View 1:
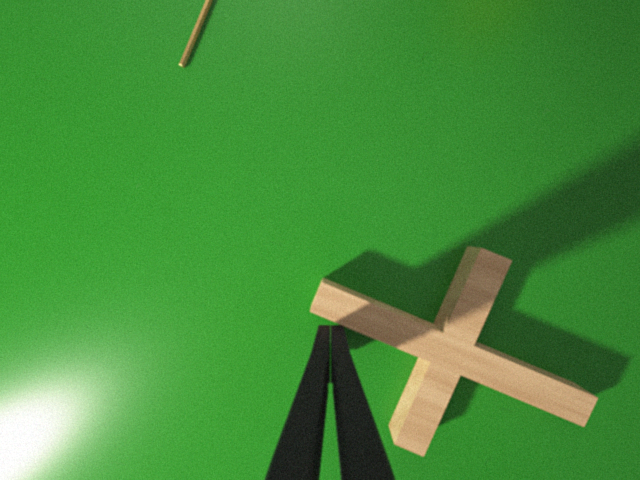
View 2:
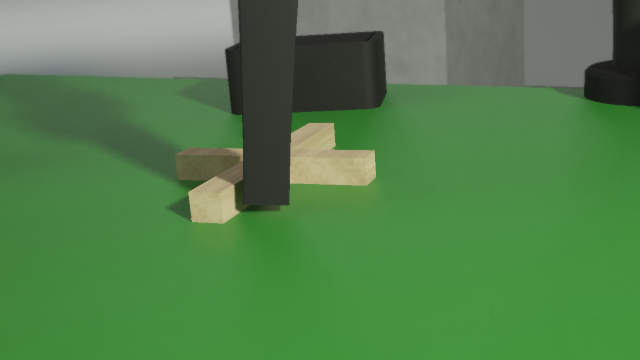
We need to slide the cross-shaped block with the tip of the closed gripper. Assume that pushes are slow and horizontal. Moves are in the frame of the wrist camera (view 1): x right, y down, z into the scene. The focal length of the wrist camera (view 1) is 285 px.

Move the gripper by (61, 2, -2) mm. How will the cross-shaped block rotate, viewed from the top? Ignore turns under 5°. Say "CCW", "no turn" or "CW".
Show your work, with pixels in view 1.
The push goes from (330, 343) to (448, 348).
In view 1, it goes mostly right.
The center of mass is at (446, 348).
The push's line passes through the center of mass.
Pushing right, through the center of mass, slides it with almost no turn.
Answer: no turn
